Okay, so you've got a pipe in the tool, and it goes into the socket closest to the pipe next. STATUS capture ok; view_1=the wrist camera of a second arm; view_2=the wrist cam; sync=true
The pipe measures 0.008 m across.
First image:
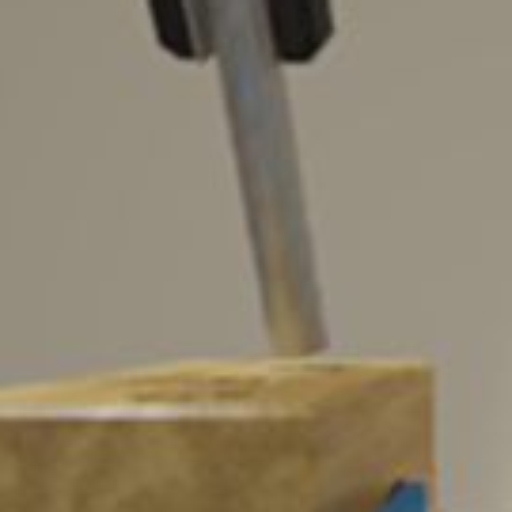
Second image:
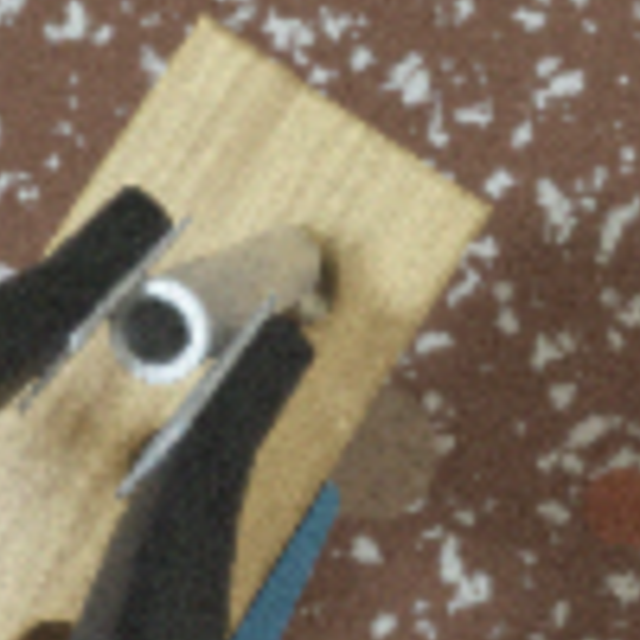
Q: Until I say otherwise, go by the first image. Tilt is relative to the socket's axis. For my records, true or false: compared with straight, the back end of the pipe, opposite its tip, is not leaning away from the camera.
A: True

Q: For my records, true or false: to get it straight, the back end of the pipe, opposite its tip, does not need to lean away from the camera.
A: False

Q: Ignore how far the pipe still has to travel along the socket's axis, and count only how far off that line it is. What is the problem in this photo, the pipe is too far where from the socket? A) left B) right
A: A

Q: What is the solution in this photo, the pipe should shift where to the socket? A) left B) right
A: B

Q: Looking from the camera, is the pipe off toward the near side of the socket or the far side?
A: Far side

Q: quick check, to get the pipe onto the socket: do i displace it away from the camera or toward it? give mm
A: toward the camera, 1 mm

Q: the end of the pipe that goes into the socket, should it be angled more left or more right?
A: left

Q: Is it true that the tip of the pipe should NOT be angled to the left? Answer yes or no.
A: no
